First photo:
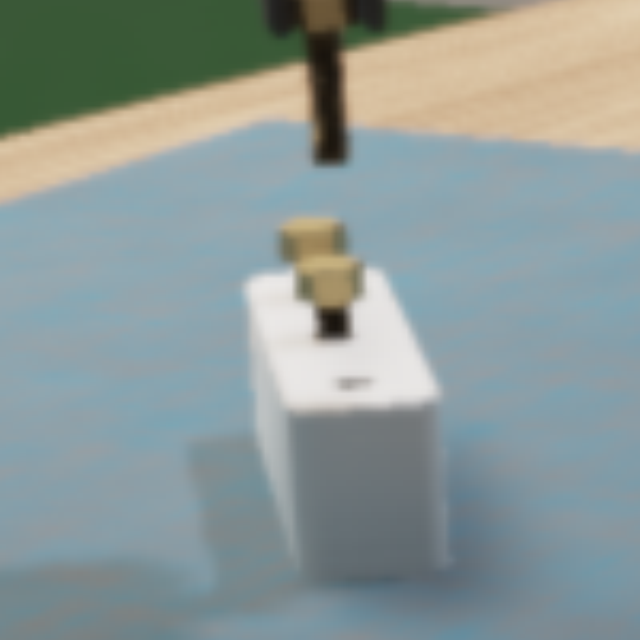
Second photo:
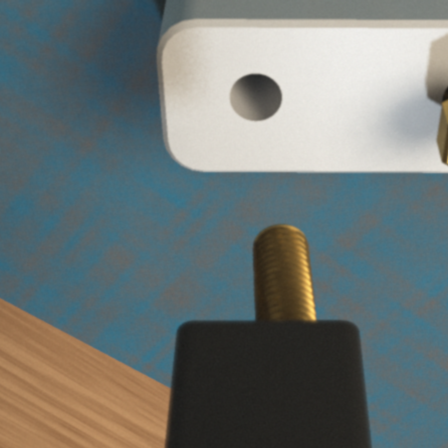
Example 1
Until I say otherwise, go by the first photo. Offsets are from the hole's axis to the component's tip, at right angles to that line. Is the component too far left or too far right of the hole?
left
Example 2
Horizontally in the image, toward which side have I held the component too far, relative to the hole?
The left.
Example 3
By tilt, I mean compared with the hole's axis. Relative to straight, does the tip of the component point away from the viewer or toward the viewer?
toward
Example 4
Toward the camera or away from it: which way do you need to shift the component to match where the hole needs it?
Toward
